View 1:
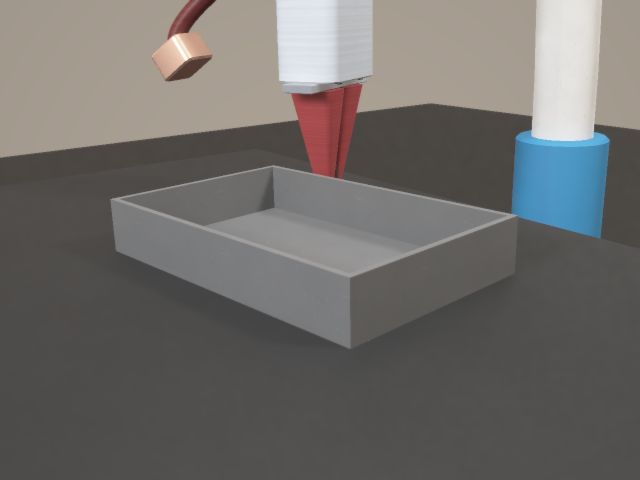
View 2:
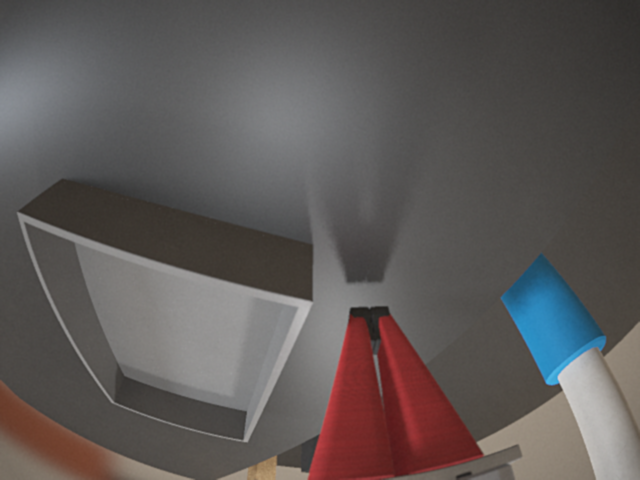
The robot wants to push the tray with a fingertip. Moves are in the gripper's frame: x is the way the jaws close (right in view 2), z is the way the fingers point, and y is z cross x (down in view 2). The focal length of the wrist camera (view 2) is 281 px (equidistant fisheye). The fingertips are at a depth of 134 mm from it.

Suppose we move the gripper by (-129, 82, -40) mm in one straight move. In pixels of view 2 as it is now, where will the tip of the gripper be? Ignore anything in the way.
(167, 423)

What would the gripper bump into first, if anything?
The tray

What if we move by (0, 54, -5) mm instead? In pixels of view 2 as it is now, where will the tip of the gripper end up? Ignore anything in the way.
(357, 374)
